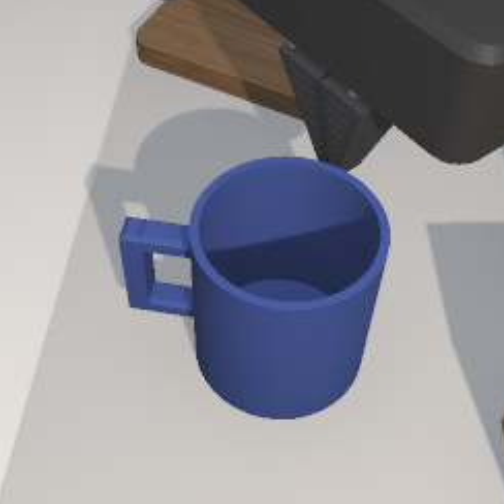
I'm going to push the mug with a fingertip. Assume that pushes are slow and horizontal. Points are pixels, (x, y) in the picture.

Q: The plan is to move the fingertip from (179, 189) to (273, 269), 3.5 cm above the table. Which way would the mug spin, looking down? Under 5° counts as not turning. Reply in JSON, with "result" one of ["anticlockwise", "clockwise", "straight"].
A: {"result": "clockwise"}
